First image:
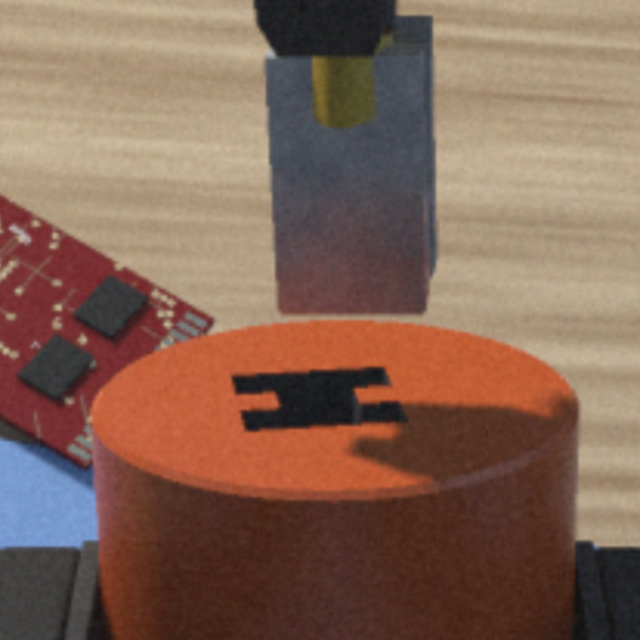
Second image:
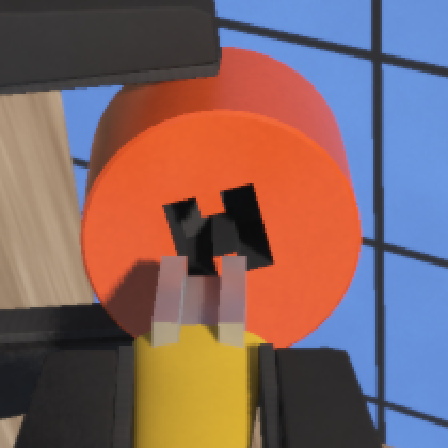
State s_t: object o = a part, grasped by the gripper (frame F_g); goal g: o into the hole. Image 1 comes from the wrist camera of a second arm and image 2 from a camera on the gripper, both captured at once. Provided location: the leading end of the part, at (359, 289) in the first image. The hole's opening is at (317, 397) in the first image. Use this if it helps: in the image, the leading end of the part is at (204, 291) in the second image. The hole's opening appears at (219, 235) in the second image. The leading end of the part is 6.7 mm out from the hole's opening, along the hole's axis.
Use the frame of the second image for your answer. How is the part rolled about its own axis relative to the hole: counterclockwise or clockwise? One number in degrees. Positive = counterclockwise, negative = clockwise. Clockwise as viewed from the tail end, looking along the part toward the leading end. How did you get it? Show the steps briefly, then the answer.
Across its leading end, its midline runs from (162, 291) to (246, 292)
Matched to the hole, that would run from (164, 300) to (245, 283)
So it's rolled about 14° clockwise
So: -14

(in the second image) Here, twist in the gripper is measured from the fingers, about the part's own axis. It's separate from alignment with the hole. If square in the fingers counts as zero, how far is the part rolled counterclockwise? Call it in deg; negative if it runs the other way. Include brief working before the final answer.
Across its leading end, its midline runs from (162, 291) to (246, 292)
Square in the fingers, that would run from (162, 291) to (246, 292)
So it's rolled about 0°
So: 0

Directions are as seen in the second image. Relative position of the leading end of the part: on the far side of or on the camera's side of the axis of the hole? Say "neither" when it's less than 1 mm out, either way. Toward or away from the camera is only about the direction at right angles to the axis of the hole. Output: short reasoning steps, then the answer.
The second image: leading end at (204, 291), hole at (219, 235)
The first image: leading end at (359, 289), hole at (317, 397)
Let g be the gap along the axis, d the offset away from the second image's camera, and s the offset to the right in the second image
s ≈ -1.5 mm
In the second image it looks 5.2 mm out along the axis: 0.43 g + 0.9 d + 0.01 s = 5.2
In the first image it looks 5.7 mm out along the axis: 0.94 g - 0.04 d + 0.35 s = 5.7
Solving: g = 6.7 mm, d = 2.6 mm
So: Far side

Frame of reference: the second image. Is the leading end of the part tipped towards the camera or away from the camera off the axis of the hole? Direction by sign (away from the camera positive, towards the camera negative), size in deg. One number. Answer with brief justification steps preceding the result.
If it were straight, the part would be seen about 28° from end-on
It's seen about 27° from end-on
Its tail end leans 28 - 27 = 1° towards the camera, so its leading end points away from the camera
So: 1
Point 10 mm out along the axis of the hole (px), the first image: (314, 221)
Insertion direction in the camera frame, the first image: [0.01, 0.90, 0.43]
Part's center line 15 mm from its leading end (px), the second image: (197, 371)
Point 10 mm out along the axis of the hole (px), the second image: (221, 283)
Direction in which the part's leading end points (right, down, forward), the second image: [0.03, -0.48, 0.87]
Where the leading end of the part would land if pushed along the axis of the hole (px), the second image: (203, 259)
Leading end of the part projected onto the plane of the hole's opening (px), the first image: (360, 408)
